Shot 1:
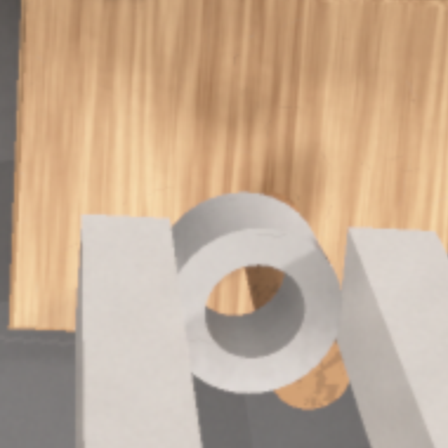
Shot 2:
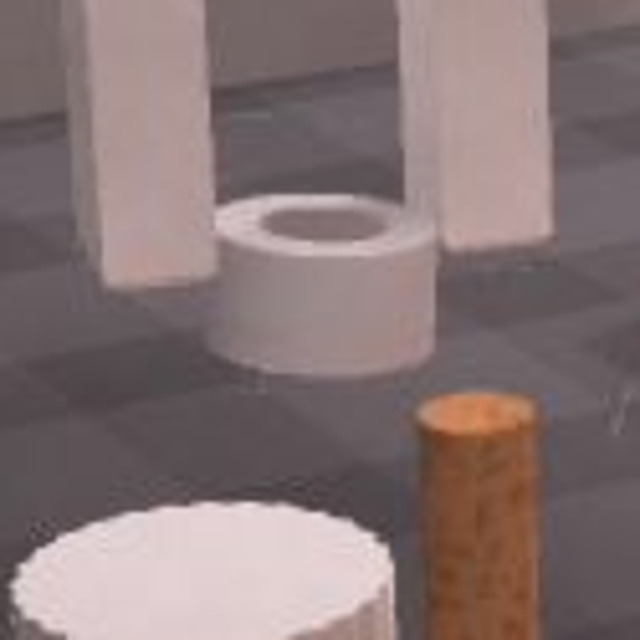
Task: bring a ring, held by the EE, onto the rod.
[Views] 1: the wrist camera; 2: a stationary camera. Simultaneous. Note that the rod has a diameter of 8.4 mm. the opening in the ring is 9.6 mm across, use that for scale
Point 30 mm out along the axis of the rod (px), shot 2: (461, 13)

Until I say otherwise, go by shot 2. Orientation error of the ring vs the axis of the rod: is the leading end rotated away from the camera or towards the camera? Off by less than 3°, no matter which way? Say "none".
none
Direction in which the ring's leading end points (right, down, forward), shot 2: [-0.07, 0.95, 0.29]
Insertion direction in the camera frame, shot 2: [0.00, 0.94, 0.33]
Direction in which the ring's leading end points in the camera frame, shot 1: [-0.10, -0.24, 0.96]
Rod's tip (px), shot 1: (310, 372)
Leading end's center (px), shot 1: (237, 270)
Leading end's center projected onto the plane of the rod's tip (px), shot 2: (320, 372)

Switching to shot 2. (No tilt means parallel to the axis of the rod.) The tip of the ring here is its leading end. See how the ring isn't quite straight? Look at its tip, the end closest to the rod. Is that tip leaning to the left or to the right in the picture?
Left

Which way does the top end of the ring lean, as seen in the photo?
Right
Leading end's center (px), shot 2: (319, 344)

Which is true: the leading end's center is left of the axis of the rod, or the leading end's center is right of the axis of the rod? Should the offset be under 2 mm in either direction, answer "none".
Left
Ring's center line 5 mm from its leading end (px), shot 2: (321, 280)

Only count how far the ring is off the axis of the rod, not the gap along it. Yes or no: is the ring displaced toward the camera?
No

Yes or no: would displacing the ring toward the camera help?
Yes
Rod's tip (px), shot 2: (475, 412)
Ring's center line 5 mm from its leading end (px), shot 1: (246, 292)
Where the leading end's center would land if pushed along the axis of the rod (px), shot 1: (235, 261)

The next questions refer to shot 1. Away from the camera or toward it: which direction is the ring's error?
Toward the camera.
